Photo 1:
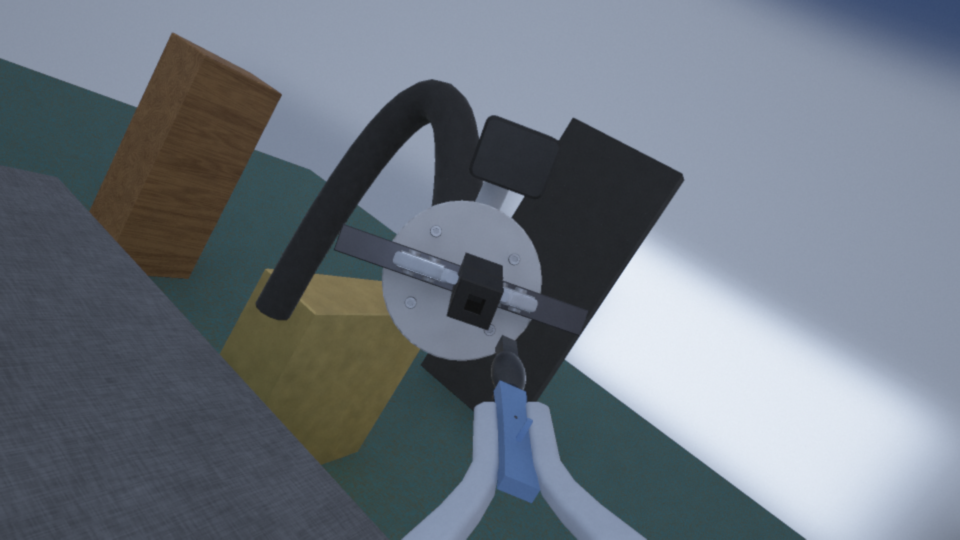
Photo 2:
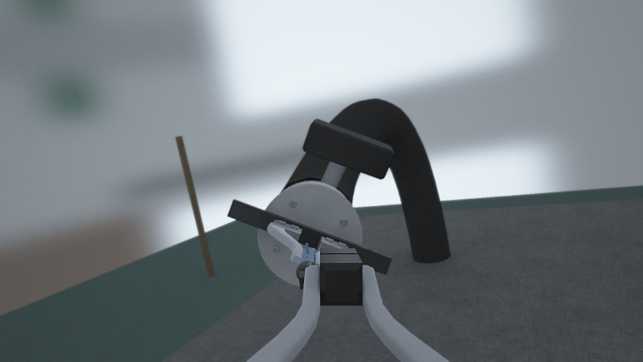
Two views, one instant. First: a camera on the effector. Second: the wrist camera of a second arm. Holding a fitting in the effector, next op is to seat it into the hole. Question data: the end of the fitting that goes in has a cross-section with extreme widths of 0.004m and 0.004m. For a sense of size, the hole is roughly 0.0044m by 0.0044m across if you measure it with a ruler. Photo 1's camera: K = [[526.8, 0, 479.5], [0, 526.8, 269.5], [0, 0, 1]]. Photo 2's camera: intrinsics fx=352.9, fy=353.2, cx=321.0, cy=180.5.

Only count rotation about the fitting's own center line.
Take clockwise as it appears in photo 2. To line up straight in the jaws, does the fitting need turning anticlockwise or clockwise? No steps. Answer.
clockwise
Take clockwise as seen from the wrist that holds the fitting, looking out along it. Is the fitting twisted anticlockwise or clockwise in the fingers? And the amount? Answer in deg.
clockwise, 26°
